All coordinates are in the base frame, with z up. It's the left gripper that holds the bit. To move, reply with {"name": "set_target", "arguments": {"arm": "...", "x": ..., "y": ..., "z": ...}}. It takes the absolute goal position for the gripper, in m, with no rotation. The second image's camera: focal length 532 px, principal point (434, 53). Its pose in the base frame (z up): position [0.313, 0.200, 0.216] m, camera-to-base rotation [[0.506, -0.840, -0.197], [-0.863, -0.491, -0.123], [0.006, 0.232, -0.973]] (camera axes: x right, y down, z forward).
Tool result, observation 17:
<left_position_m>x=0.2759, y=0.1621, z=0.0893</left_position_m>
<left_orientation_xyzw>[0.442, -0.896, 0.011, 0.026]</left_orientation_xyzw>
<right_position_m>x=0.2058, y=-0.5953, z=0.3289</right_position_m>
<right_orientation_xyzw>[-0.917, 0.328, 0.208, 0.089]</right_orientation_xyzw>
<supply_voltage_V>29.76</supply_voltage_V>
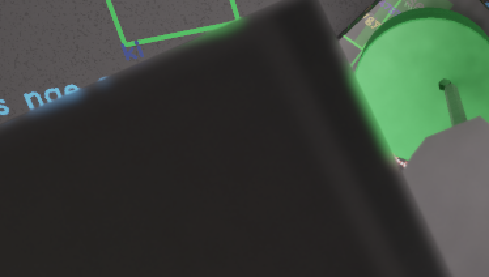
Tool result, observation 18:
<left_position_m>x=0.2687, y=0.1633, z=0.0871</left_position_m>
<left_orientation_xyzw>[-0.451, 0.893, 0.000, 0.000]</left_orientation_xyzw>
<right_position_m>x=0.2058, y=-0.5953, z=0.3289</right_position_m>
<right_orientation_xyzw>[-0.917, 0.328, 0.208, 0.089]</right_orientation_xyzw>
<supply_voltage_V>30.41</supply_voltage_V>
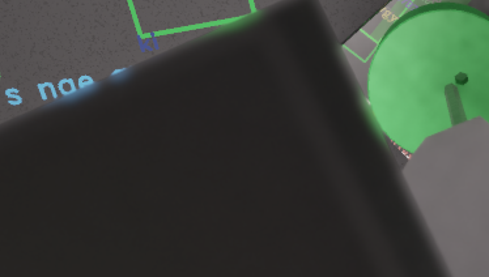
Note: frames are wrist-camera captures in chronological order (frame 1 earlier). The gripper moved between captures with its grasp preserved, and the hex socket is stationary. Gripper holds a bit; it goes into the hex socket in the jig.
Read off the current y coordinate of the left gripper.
0.1633 m
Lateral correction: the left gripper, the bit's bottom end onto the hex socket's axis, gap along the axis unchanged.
{"name": "set_target", "arguments": {"arm": "left", "x": 0.2738, "y": 0.1619, "z": 0.0871}}
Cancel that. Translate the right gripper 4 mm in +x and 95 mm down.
{"name": "set_target", "arguments": {"arm": "right", "x": 0.2098, "y": -0.5953, "z": 0.2339}}
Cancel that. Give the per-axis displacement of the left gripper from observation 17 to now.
x=-0.0072, y=0.0012, z=-0.0022
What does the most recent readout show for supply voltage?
30.41 V
